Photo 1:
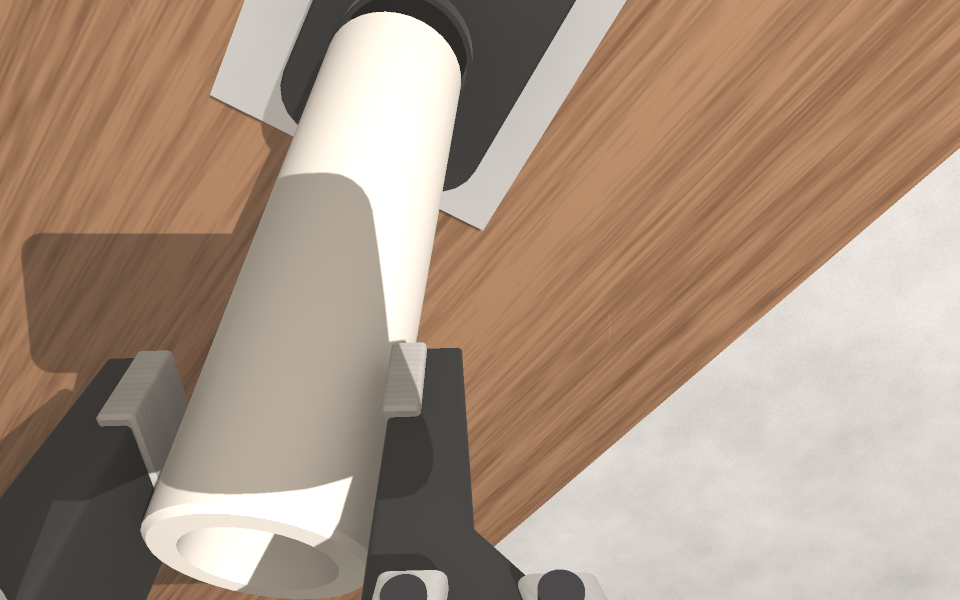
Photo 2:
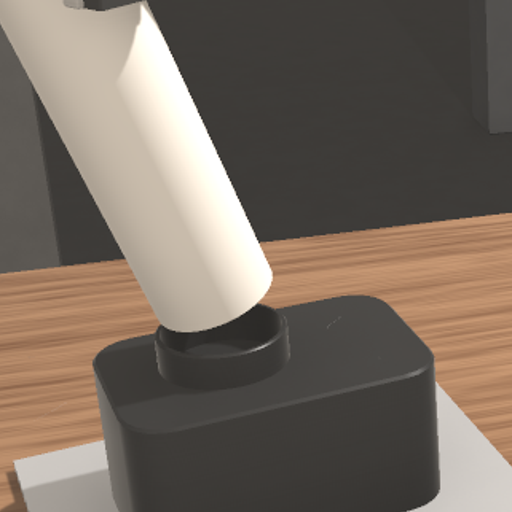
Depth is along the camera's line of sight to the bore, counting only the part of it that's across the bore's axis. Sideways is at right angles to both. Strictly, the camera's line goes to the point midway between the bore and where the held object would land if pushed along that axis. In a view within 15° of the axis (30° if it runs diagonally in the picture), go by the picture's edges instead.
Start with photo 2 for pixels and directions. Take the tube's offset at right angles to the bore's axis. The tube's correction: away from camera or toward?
Toward the camera.
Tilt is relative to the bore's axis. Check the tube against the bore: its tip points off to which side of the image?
Right
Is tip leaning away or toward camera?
away
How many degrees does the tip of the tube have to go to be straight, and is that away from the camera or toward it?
8°, toward the camera
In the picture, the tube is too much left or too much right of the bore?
Too much left
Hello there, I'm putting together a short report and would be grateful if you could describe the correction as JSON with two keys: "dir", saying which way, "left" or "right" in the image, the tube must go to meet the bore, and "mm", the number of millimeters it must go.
{"dir": "right", "mm": 0.7}
